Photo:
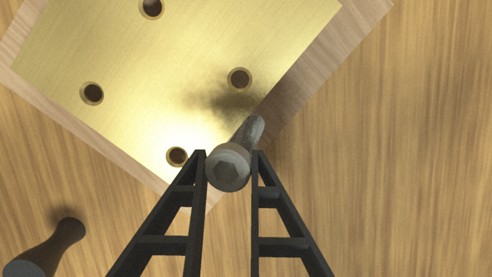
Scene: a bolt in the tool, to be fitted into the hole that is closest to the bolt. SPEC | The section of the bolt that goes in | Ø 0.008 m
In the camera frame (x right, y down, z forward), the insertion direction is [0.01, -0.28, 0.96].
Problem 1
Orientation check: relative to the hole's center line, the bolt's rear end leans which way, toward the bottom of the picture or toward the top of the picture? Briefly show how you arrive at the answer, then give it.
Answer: Tip at (254, 124)
30 mm back along its center line: (235, 156)
If it were straight, that would be at (256, 151)
The difference has a component of 6.3 px toward the bottom of the picture
At about 3.34 px/mm, that's 6.3 / 3.34 = 1.9 mm
Its rear end leans asin(1.9 / 30) = 4° that way, so its tip points toward the top of the picture
Final answer: down

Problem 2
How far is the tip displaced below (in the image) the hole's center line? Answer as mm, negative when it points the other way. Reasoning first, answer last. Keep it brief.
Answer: Tip at (254, 124), hole at (239, 79)
Gap along the axis ≈ 37.5 mm
Pushed straight in, it lands at (253, 104)
Its miss has a component of 25.1 px toward the bottom of the picture
Scale that way ≈ 2.06 px/mm
Offset = 25.1 / 2.06 = 12.2 mm
Final answer: 12.2

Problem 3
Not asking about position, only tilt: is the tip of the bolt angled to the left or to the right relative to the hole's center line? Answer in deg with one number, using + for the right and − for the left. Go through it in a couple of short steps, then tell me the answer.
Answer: Tip at (254, 124)
30 mm back along its center line: (235, 156)
If it were straight, that would be at (256, 151)
The difference has a component of 20.9 px to the left
At about 3.55 px/mm, that's 20.9 / 3.55 = 5.9 mm
Its rear end leans asin(5.9 / 30) = 11° that way, so its tip points to the right
Final answer: 11

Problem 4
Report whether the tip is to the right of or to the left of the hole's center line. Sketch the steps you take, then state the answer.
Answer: Tip at (254, 124), hole at (239, 79)
Gap along the axis ≈ 37.5 mm
Pushed straight in, it lands at (253, 104)
Its miss has a component of 13.8 px to the right
Scale that way ≈ 2.06 px/mm
Offset = 13.8 / 2.06 = 6.7 mm
Final answer: right

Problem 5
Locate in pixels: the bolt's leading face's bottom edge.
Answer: (254, 133)

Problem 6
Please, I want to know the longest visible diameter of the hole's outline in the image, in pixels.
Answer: 19

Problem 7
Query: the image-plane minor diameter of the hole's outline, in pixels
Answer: 19

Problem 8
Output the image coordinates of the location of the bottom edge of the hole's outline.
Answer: (239, 89)

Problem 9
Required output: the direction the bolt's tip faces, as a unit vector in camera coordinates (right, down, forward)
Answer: [0.21, -0.34, 0.92]

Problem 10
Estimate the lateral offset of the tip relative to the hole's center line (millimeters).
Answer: 13.9
